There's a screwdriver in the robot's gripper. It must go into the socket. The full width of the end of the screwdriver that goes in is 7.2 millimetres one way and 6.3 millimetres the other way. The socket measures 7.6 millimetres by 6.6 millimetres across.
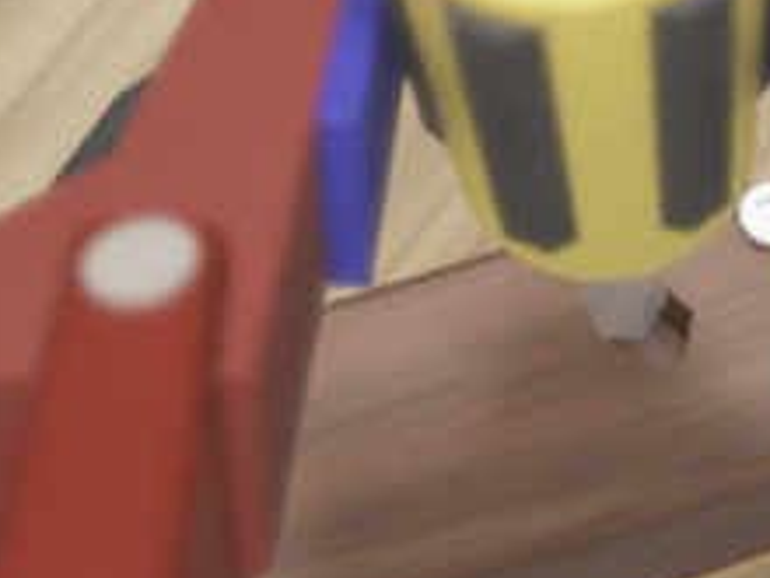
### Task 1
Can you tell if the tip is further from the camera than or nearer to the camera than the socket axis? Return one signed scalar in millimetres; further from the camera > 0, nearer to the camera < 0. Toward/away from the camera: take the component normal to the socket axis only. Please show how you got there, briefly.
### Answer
Tip at (623, 301), socket at (651, 325)
Gap along the axis ≈ 2.3 mm
Pushed straight in, it lands at (623, 311)
Its miss has a component of 14.1 px further from the camera
Scale that way ≈ 11.81 px/mm
Offset = 14.1 / 11.81 = 1.2 mm
Answer: 1.2
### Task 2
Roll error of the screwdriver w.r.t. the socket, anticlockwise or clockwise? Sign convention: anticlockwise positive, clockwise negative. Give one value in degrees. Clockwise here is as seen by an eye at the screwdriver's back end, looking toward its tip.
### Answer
-17
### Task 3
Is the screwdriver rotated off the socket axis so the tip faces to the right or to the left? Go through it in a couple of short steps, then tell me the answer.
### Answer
Tip at (623, 301)
50 mm back along its center line: (592, 34)
If it were straight, that would be at (617, 6)
The difference has a component of 25.1 px to the left
At about 16.07 px/mm, that's 25.1 / 16.07 = 1.6 mm
Its back end leans asin(1.6 / 50) = 2° that way, so its tip points to the right
Answer: right
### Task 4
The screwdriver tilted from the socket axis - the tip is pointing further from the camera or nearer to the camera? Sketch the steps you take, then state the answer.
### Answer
Tip at (623, 301)
50 mm back along its center line: (592, 34)
If it were straight, that would be at (617, 6)
The difference has a component of 27.2 px nearer to the camera
At about 14.42 px/mm, that's 27.2 / 14.42 = 1.9 mm
Its back end leans asin(1.9 / 50) = 2° that way, so its tip points further from the camera
Answer: further
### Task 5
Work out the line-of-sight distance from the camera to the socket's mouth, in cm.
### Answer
15.5 cm
